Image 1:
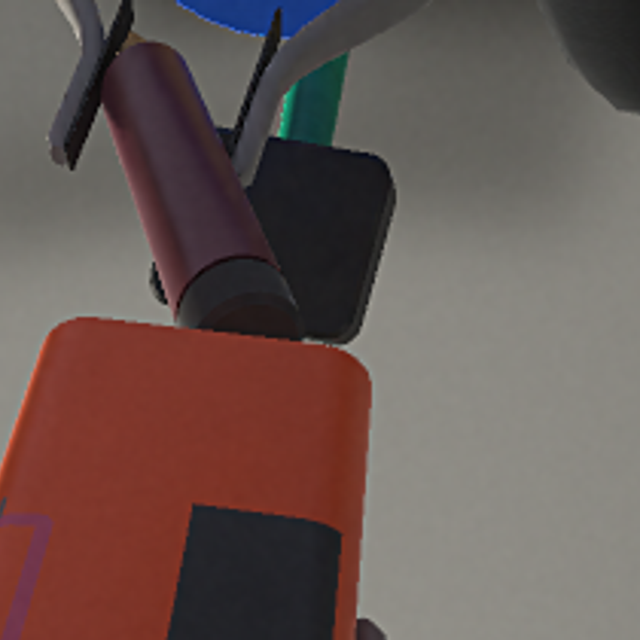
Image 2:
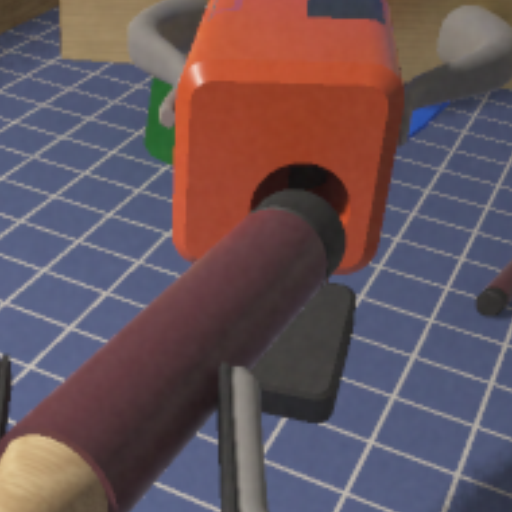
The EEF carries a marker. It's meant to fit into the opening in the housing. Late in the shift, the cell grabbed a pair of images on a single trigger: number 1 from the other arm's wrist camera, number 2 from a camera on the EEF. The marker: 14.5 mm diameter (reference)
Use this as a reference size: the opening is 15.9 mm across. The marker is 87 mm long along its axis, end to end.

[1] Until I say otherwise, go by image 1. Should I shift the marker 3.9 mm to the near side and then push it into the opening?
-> No. Swing the marker's tail end 20° right and 2° to the near side, pivoting on its leading end. Then make that move, and push it straight in.
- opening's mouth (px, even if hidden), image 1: [235, 418]
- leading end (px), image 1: [248, 350]
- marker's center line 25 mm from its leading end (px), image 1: [203, 236]
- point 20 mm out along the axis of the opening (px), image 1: [254, 307]
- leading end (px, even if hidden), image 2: [299, 235]
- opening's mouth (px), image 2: [299, 210]
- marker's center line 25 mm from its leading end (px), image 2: [226, 310]
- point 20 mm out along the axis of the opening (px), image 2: [296, 269]
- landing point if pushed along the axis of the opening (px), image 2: [302, 187]
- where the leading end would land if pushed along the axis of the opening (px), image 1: [231, 446]
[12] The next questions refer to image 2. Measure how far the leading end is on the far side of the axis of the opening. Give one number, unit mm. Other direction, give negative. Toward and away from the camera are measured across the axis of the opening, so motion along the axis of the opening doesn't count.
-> -3.9
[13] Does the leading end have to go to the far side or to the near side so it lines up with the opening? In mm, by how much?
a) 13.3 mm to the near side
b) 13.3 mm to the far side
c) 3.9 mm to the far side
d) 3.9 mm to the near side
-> c
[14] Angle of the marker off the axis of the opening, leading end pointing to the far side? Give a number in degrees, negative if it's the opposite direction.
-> 3
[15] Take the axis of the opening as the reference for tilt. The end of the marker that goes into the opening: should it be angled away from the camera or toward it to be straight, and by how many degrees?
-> Toward the camera, 3°
